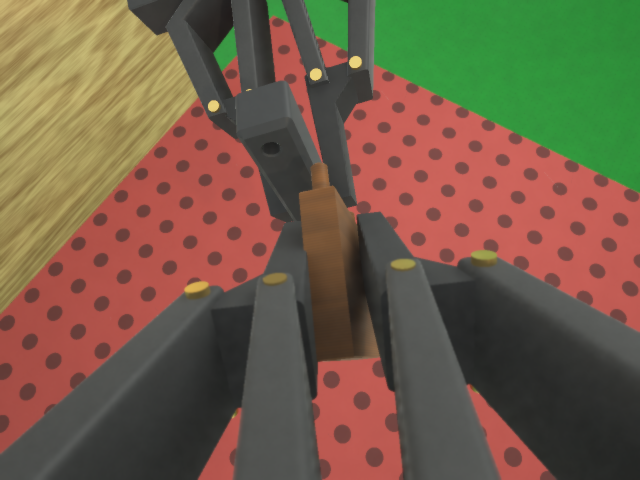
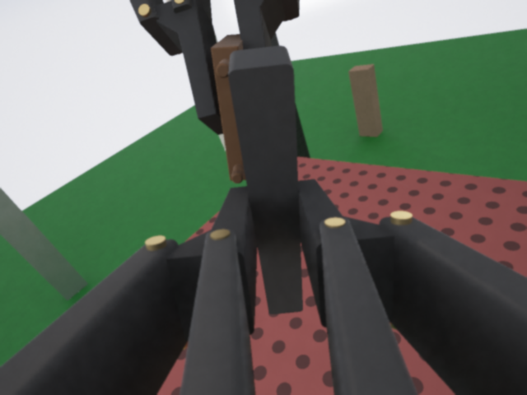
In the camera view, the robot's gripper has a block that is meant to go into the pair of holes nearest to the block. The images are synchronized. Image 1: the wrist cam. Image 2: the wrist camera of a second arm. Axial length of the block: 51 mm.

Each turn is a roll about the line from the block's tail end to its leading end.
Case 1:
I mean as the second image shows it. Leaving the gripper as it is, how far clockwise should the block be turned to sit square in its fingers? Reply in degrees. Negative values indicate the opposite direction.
-11
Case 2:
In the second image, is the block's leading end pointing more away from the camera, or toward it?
Toward
